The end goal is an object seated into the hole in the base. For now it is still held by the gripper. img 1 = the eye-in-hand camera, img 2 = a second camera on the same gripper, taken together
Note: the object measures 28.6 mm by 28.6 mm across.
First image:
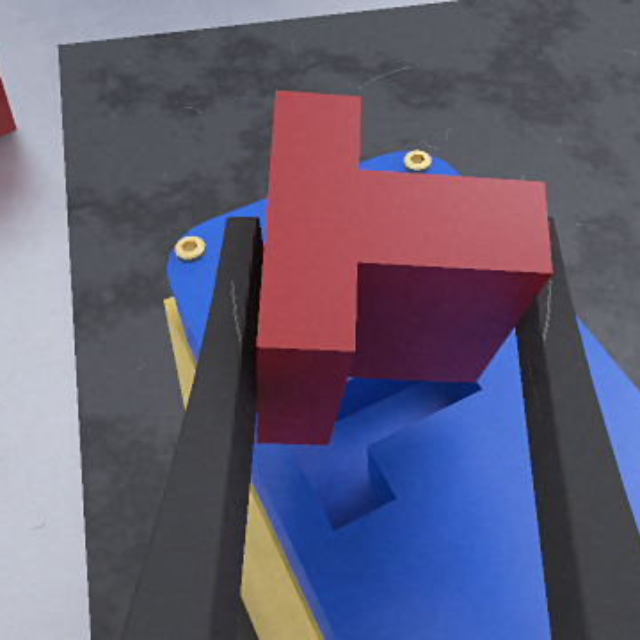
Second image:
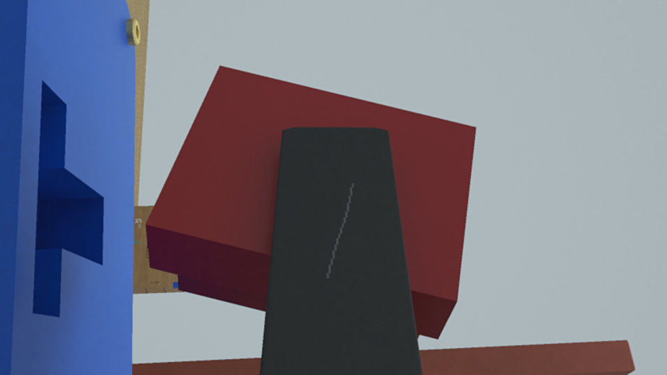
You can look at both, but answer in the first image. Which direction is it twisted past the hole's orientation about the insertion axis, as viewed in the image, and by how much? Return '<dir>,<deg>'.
clockwise,27
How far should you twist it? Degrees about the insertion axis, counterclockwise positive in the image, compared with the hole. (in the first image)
+27
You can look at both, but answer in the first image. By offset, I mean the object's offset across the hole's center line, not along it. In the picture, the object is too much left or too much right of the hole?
Too much left
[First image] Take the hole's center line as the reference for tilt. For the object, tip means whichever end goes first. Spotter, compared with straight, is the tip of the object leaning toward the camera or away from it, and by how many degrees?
Away from the camera, 15°
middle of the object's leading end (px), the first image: (370, 341)
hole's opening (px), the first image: (379, 401)
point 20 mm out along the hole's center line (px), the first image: (377, 323)
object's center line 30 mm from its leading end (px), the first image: (401, 245)
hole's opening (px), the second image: (74, 214)
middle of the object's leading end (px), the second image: (188, 206)
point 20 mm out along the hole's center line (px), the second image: (217, 208)
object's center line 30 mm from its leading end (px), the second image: (395, 257)
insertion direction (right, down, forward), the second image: [-1.00, 0.04, -0.03]
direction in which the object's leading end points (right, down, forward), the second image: [-0.97, -0.24, 0.03]
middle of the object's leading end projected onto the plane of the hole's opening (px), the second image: (73, 210)
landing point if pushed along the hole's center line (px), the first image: (373, 402)
